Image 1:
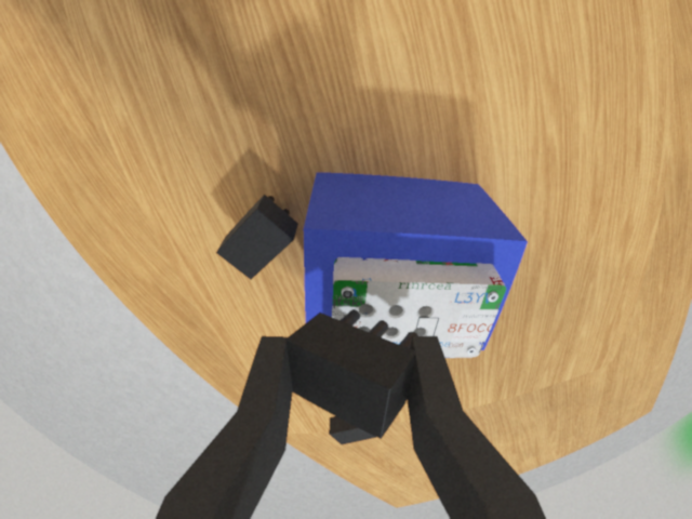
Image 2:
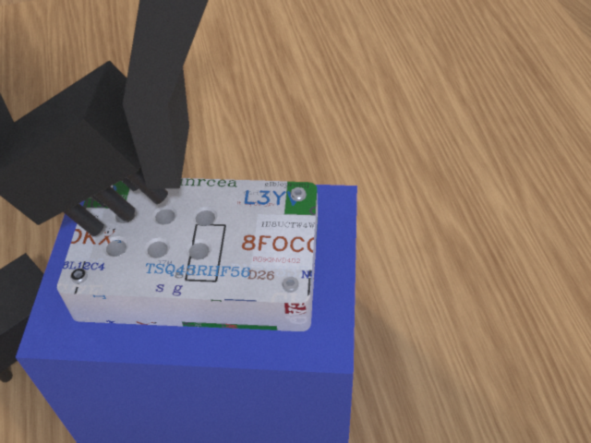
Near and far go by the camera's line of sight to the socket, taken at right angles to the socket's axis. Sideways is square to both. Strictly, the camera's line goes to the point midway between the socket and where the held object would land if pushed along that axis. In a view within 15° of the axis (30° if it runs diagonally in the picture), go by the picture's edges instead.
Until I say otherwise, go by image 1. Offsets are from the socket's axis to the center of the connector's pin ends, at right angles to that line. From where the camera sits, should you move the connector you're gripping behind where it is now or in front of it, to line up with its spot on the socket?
Behind
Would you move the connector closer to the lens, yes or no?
No
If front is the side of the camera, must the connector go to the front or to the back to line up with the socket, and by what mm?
To the back, 4 mm.
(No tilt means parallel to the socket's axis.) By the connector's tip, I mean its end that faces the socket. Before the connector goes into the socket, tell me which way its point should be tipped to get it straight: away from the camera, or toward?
Toward
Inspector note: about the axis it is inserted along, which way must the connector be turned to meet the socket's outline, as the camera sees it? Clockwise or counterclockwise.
clockwise
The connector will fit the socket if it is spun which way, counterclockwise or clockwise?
clockwise
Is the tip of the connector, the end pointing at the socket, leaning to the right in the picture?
Yes
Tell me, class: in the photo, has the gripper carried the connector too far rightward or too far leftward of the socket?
It has carried it too far leftward.
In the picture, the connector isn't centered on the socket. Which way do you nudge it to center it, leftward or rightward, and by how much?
Rightward, 6 mm
